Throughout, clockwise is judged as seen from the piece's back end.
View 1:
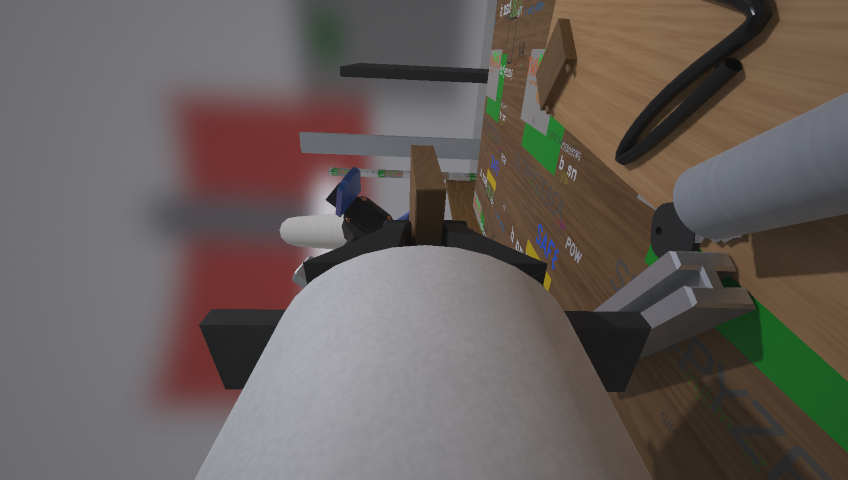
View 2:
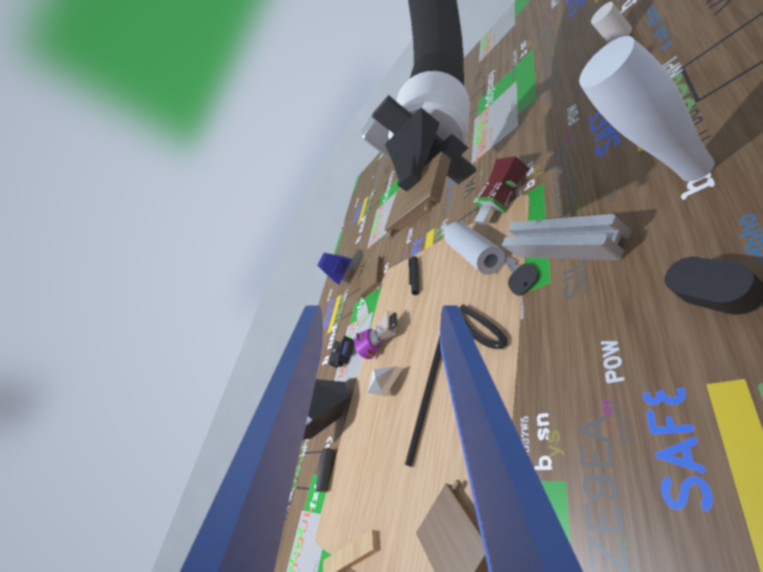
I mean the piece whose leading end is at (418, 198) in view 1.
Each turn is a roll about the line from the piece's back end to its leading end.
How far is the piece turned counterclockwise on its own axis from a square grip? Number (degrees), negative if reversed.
-2.3
